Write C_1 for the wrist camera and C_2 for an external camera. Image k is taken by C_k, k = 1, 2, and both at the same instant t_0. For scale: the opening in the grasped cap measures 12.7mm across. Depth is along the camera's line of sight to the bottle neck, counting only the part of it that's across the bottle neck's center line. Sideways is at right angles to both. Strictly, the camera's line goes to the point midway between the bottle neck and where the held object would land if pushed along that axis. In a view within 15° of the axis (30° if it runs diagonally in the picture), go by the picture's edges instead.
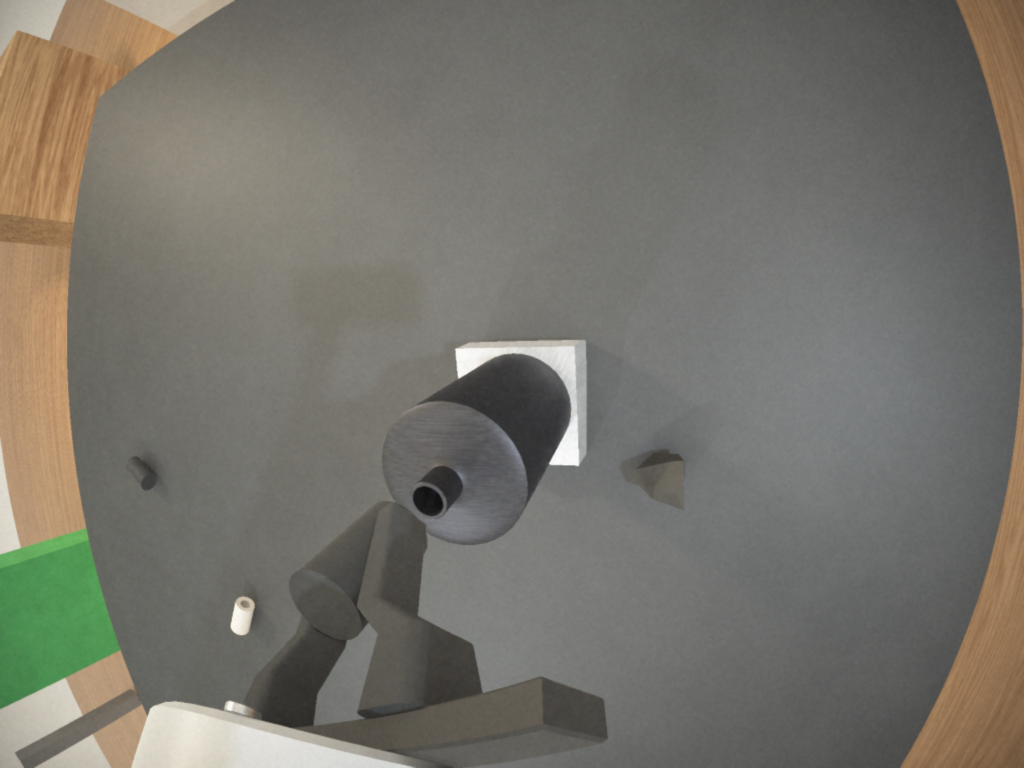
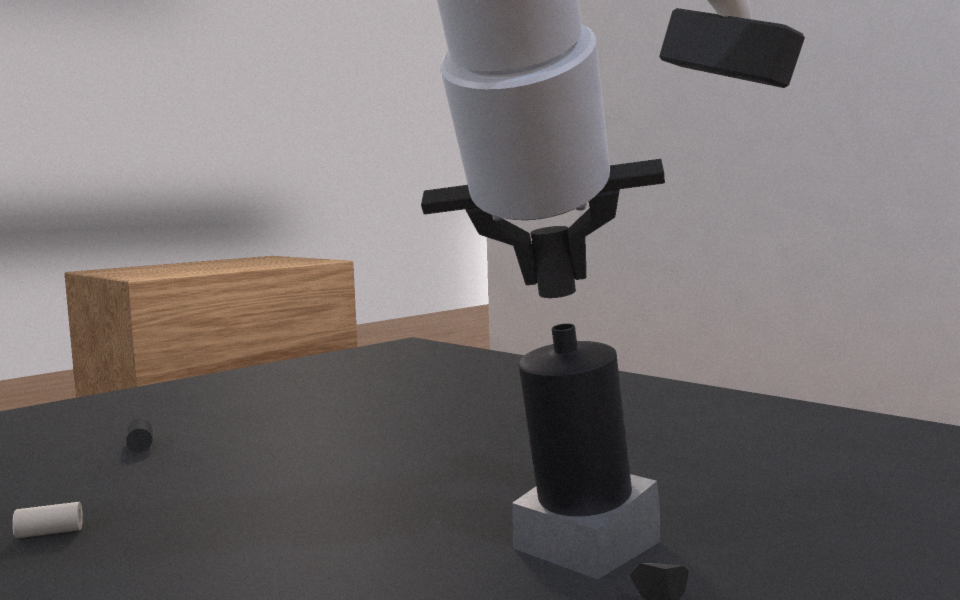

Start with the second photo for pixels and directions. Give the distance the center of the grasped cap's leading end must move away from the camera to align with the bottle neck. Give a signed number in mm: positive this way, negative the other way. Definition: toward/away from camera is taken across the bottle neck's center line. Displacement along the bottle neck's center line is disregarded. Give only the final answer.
-0.4

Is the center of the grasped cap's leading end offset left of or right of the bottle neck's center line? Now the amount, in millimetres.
0.6 mm left

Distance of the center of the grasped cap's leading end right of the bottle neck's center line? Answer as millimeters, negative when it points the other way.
-0.6
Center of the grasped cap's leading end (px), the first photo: [395, 532]
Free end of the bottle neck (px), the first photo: [427, 501]
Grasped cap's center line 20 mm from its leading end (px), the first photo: [351, 578]
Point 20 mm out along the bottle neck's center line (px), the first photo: [391, 539]
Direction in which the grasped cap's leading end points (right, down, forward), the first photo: [0.28, -0.25, 0.93]
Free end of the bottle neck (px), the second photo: [563, 326]
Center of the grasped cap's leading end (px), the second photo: [557, 293]
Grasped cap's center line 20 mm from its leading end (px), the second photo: [552, 251]
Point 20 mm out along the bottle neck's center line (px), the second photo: [557, 286]
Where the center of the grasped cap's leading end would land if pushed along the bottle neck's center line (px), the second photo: [561, 326]
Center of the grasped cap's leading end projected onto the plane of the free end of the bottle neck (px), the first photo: [425, 501]

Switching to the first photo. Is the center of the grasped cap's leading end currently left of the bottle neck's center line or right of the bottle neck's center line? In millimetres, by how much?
0.4 mm left
